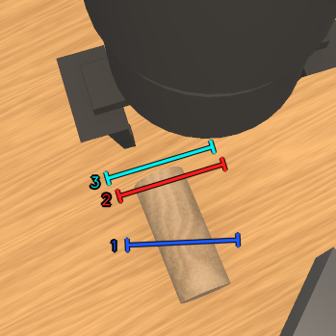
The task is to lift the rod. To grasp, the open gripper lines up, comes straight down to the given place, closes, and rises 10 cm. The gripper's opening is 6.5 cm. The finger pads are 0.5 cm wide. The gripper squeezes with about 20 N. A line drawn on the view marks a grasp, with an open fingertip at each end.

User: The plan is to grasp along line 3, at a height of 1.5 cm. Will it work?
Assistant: No
